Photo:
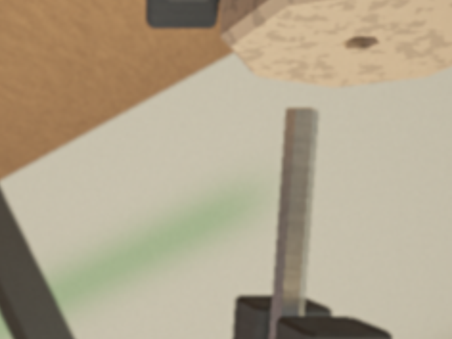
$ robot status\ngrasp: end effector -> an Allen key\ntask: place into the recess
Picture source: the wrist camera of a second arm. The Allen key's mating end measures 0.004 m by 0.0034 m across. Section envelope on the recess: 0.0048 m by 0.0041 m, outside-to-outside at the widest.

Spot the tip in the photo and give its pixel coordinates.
[302, 108]

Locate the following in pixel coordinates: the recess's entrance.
[360, 42]

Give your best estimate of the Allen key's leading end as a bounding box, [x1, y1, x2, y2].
[286, 106, 318, 109]

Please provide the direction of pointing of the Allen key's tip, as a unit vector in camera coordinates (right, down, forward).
[0.06, -1.00, -0.07]

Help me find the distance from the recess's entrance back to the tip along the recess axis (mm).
8.6 mm

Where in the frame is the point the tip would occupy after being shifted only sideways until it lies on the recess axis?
[362, 112]

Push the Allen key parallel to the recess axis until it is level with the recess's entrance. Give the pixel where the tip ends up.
[300, 37]

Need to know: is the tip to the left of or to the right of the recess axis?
Left

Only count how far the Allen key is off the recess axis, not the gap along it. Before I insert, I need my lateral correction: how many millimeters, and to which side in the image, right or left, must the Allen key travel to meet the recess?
6.9 mm, right

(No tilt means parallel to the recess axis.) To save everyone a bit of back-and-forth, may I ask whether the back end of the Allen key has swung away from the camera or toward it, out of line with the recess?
Away

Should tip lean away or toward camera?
away

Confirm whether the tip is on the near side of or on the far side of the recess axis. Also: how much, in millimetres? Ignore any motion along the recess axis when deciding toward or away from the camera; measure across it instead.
Near side, 3.3 mm

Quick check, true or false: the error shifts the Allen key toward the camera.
True

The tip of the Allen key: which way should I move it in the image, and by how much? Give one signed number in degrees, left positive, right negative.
6°

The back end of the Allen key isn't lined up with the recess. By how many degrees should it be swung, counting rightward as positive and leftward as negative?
+6°

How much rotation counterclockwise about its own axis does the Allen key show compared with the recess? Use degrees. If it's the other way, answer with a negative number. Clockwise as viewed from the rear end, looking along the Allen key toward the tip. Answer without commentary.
1

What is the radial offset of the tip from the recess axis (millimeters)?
7.7 mm
